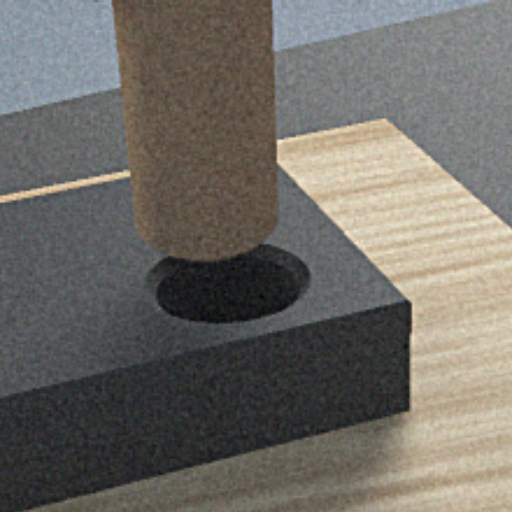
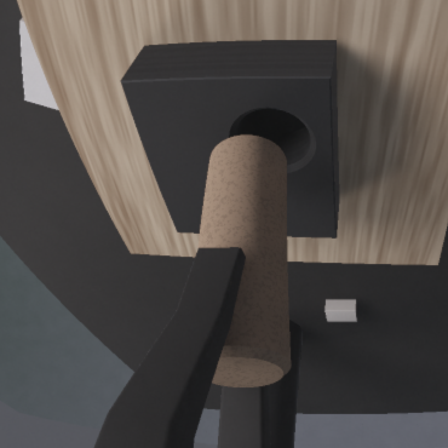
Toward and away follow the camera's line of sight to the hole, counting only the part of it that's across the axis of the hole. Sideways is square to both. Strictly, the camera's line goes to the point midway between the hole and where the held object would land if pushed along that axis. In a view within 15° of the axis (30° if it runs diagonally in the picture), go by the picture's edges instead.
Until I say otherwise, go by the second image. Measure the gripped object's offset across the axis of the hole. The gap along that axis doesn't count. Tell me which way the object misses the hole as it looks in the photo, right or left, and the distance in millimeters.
Left, 6.3 millimeters
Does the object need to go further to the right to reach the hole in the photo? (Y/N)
Y
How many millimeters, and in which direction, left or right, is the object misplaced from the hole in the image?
6.3 mm, left
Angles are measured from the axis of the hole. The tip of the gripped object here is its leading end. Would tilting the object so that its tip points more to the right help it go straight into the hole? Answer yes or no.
yes
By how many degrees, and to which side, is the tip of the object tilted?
7.4° to the left
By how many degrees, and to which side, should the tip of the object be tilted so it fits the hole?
7.4° to the right
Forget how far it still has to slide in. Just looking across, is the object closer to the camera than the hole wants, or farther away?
farther away
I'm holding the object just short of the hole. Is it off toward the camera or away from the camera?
It's off away from the camera.
